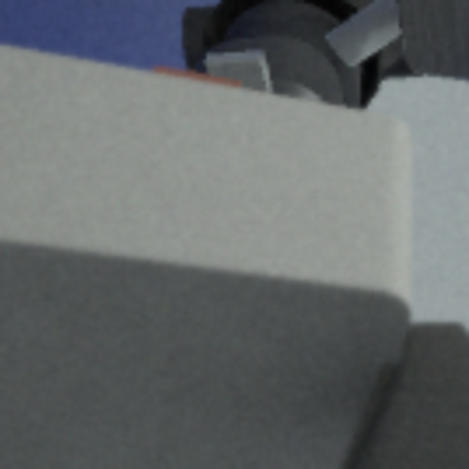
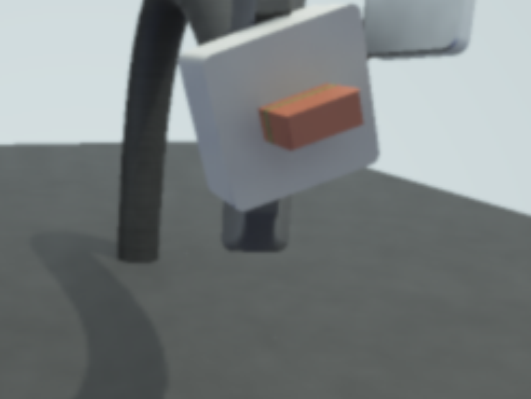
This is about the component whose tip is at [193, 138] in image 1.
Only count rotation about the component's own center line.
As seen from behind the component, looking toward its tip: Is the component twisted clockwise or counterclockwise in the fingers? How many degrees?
19 deg clockwise
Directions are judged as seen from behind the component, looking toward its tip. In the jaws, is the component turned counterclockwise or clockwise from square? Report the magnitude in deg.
19 deg clockwise
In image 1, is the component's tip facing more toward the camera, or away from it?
Away
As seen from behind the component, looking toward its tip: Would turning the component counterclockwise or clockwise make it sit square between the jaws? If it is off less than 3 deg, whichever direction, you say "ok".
Counterclockwise
